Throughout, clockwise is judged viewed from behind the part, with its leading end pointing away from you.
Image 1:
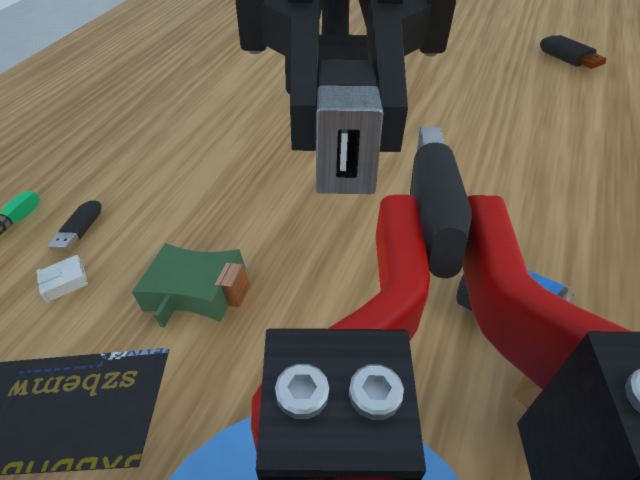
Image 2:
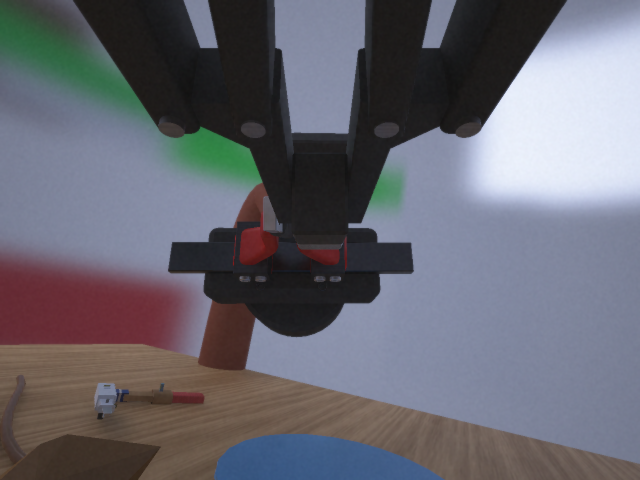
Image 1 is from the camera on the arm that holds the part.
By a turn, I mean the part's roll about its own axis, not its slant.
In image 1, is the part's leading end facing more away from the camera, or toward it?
away
